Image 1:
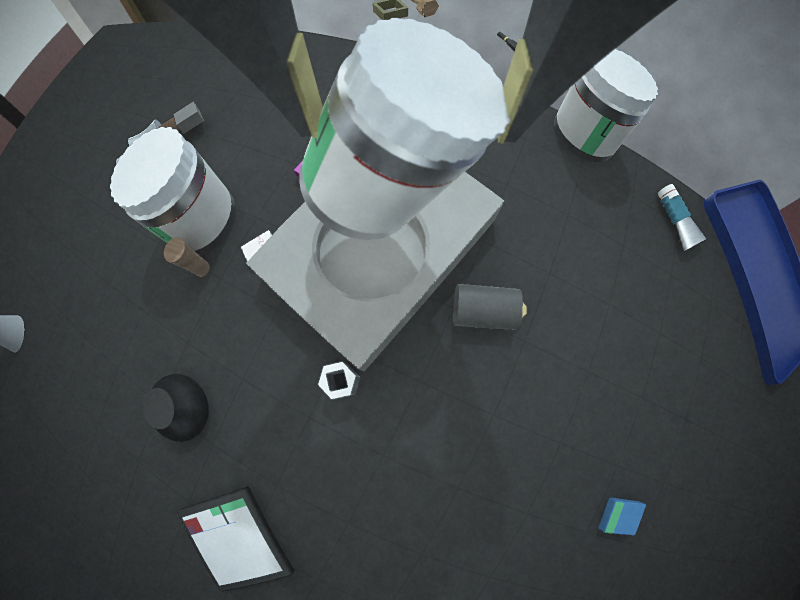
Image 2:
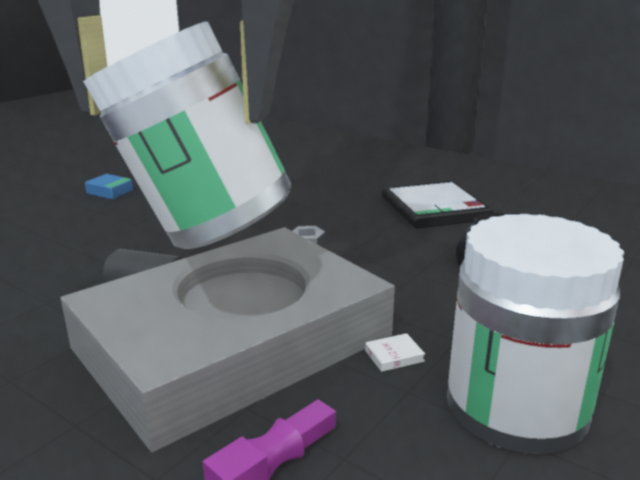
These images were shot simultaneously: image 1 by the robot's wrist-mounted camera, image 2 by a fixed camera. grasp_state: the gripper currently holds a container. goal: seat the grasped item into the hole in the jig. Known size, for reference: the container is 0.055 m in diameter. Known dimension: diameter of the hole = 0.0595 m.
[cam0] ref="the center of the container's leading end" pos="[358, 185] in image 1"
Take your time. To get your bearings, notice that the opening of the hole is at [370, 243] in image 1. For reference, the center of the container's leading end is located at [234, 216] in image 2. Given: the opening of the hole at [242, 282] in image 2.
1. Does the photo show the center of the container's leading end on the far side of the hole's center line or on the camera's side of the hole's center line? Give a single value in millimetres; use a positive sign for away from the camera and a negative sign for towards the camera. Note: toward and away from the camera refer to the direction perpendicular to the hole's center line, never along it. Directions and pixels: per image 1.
13.0
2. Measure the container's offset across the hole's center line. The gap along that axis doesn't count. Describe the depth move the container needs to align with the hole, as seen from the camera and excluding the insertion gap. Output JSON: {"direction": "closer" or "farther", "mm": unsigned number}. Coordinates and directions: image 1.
{"direction": "closer", "mm": 13.0}
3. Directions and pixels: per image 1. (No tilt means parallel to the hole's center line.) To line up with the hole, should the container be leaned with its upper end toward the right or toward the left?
Its upper end should be leaned toward the left.
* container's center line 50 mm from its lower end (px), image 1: [407, 116]
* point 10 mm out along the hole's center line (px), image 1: [368, 235]
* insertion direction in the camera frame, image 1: [0.00, 0.24, 0.97]
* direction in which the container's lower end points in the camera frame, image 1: [-0.42, 0.22, 0.88]
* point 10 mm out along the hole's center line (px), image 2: [240, 262]
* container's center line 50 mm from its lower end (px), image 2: [176, 107]
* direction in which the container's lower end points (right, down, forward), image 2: [0.42, 0.85, 0.32]
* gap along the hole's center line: 38.1 mm
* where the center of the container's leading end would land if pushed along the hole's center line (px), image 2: [239, 295]
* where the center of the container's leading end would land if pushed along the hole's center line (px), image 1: [366, 221]
